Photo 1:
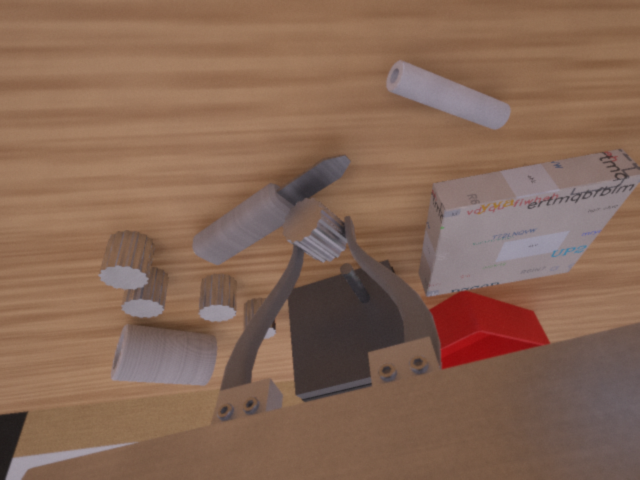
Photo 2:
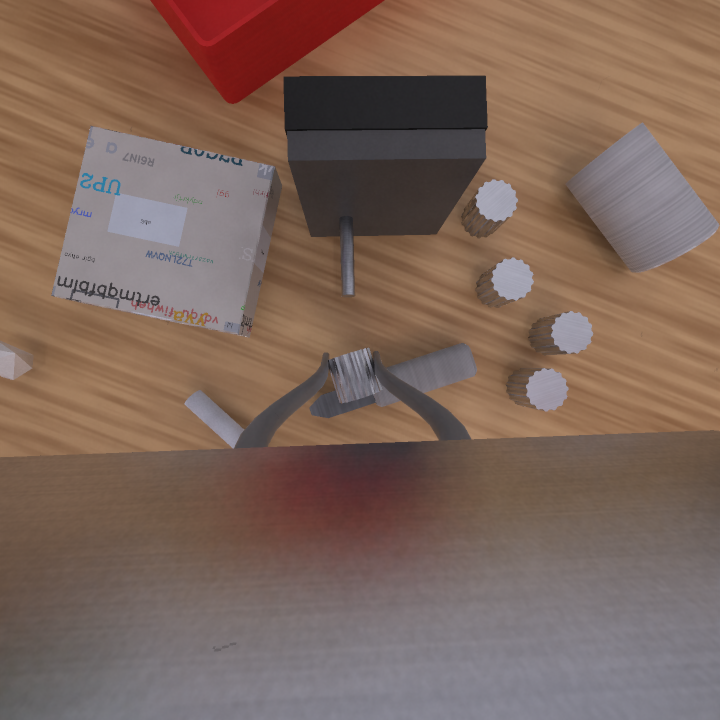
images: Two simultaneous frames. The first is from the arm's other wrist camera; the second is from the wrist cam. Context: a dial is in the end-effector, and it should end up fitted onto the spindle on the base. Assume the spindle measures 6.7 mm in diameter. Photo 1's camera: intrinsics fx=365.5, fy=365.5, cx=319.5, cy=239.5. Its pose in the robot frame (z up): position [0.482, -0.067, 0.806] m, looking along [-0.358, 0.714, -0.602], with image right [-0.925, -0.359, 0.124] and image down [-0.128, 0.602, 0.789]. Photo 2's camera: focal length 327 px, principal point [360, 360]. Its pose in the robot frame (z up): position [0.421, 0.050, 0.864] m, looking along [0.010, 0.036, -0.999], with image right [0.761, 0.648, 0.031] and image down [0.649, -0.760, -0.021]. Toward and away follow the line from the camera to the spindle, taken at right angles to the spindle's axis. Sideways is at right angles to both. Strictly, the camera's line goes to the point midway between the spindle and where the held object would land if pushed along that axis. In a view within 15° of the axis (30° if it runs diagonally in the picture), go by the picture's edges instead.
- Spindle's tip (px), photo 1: [345, 268]
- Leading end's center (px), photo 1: [330, 241]
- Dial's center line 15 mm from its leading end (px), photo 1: [310, 226]
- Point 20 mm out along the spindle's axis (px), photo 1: [333, 249]
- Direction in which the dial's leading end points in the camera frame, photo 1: [0.59, 0.43, 0.68]
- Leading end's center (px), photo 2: [347, 354]
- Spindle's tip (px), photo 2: [348, 296]
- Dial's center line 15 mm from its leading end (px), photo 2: [357, 383]
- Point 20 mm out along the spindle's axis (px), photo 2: [349, 336]
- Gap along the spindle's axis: 29 mm
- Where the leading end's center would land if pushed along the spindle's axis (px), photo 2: [346, 295]
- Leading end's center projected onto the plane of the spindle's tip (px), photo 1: [348, 269]
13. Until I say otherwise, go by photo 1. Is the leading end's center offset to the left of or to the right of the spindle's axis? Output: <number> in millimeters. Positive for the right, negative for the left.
1
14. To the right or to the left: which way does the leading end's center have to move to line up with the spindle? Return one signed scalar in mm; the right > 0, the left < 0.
-1
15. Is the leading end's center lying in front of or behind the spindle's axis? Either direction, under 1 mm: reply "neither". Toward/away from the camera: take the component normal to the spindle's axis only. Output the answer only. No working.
In front
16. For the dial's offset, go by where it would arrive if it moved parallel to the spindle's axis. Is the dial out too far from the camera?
No
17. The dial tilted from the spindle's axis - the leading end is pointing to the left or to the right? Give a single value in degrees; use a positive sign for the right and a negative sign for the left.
15
